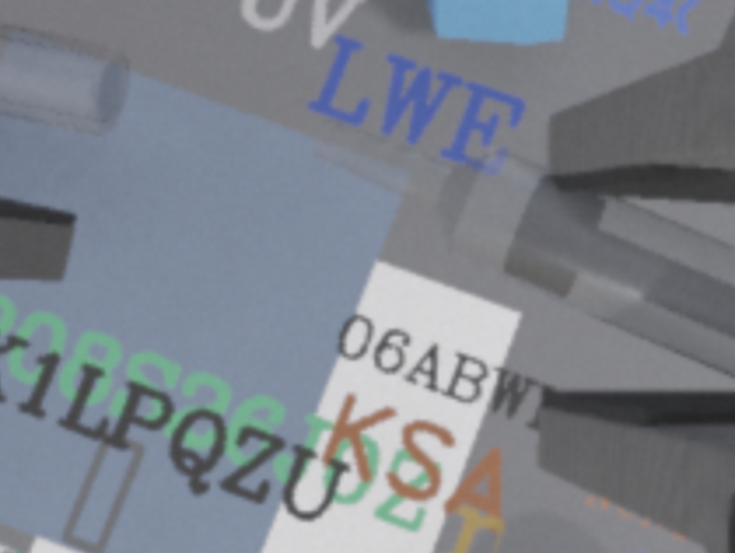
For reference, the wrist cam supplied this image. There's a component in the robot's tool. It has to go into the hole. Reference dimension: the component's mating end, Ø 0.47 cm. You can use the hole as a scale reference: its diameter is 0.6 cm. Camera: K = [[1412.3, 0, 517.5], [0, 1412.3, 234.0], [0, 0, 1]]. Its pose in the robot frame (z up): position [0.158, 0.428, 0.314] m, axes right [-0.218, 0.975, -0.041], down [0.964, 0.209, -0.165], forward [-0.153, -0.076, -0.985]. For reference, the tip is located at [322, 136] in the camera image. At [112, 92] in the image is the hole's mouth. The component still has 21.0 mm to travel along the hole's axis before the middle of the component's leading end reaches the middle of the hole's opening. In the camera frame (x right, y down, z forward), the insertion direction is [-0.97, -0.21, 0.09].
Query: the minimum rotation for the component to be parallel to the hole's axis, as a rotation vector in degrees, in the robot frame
[0, 0, 11]

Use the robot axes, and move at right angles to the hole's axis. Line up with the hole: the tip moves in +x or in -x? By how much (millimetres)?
-x, 0.4 mm

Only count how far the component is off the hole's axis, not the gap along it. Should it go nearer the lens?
No

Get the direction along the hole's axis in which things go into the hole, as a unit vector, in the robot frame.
[0.00, -1.00, -0.01]

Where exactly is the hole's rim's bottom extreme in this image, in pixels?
[106, 123]

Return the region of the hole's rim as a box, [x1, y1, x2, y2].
[98, 60, 125, 123]

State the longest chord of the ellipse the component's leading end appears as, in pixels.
40 px

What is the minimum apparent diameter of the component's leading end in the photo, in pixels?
10 px

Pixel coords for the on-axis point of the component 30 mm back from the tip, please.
[621, 264]

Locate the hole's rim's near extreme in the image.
[100, 89]

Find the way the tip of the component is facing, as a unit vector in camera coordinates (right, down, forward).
[-0.91, -0.39, 0.11]

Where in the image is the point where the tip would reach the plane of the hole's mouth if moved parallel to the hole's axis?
[106, 91]
